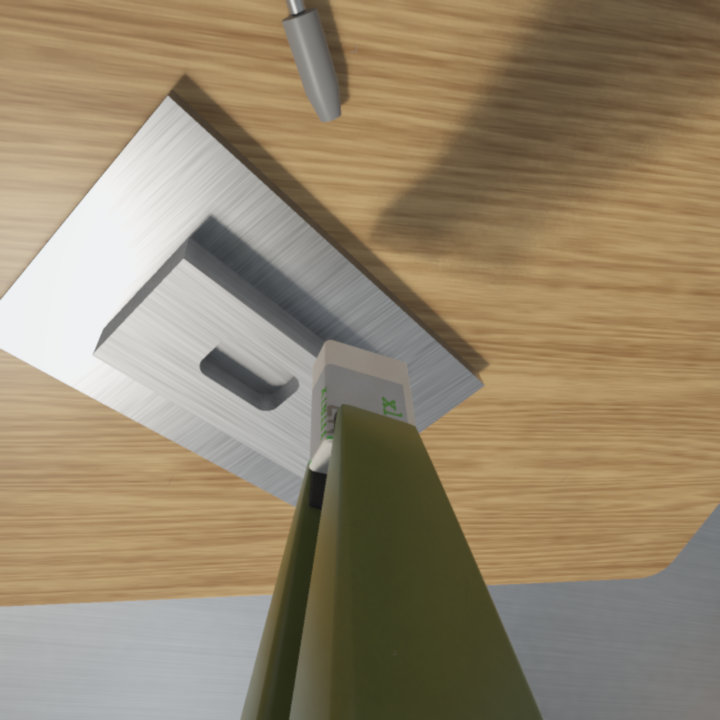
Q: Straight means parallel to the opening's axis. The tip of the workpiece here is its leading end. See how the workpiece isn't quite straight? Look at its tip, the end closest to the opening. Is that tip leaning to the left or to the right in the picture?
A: Right

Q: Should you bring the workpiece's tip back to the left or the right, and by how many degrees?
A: The left, 6°

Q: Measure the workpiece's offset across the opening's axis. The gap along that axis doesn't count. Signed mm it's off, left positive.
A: -29.9 mm

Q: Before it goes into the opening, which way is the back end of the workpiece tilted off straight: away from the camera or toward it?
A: The back end is tilted 5° away from the camera.

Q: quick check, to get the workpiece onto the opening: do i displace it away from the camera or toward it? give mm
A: away from the camera, 14.0 mm

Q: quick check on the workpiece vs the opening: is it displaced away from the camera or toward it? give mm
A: toward the camera, 14.0 mm

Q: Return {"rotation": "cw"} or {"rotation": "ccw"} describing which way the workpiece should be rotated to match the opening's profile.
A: {"rotation": "cw"}

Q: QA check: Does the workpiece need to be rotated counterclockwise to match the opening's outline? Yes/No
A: No

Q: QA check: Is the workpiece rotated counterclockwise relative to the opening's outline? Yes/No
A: Yes
